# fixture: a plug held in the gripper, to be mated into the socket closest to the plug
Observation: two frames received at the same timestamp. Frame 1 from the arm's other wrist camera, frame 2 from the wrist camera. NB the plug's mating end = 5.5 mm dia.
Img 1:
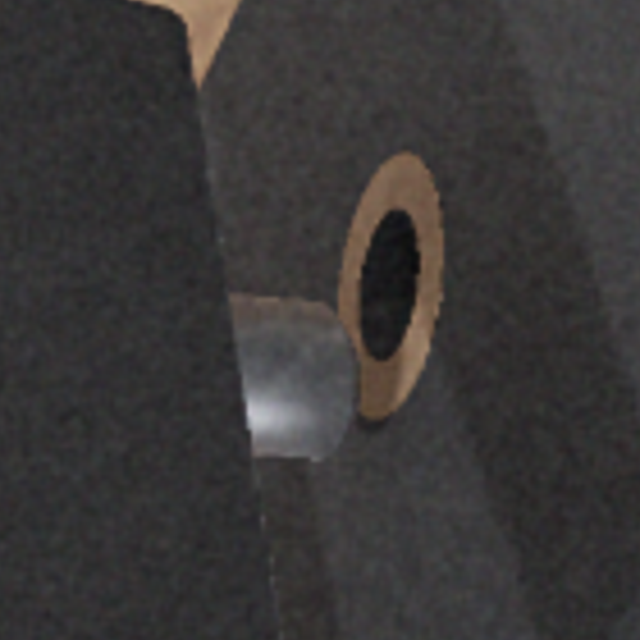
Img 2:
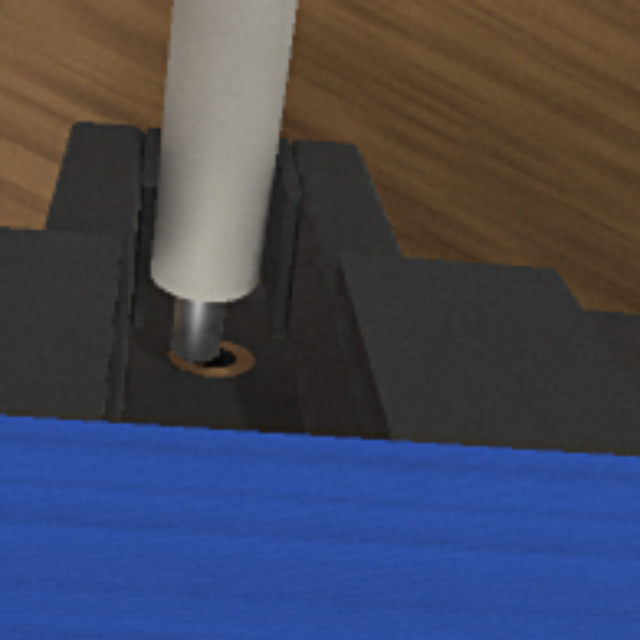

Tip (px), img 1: [335, 380]
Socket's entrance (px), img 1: [389, 284]
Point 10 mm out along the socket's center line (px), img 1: [142, 225]
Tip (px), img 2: [195, 352]
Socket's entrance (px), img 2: [211, 357]
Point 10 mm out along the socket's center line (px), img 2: [219, 276]
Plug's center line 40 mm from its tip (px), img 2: [232, 25]
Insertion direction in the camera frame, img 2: [-0.10, 0.95, 0.31]
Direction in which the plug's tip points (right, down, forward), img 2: [-0.12, 0.87, 0.48]
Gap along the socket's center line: 2.0 mm
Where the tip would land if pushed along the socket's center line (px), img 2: [193, 369]
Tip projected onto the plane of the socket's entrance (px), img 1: [386, 392]
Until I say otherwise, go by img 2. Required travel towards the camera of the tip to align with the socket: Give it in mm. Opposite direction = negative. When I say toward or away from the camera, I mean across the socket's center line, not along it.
-3.5
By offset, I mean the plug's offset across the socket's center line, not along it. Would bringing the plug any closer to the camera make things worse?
Yes
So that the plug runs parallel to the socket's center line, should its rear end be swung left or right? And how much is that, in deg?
Left, 1.1 degrees
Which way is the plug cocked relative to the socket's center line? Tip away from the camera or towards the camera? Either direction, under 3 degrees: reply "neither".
Away
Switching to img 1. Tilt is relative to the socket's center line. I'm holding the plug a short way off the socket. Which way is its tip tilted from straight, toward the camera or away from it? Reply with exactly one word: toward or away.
away
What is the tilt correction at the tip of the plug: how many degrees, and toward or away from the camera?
8.6° toward the camera
